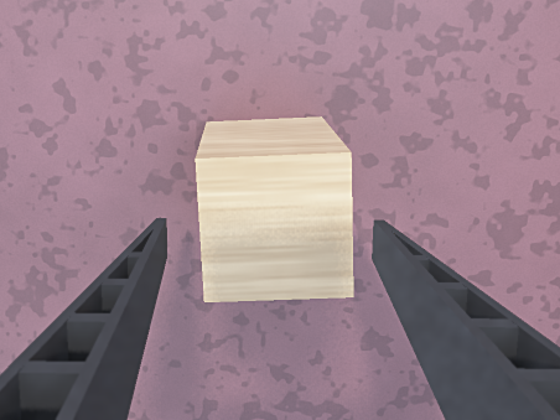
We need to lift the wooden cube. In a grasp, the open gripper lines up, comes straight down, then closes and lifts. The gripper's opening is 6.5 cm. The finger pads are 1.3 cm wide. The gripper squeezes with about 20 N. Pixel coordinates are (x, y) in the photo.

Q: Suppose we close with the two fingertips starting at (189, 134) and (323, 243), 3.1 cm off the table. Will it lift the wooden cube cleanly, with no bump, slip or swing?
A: No
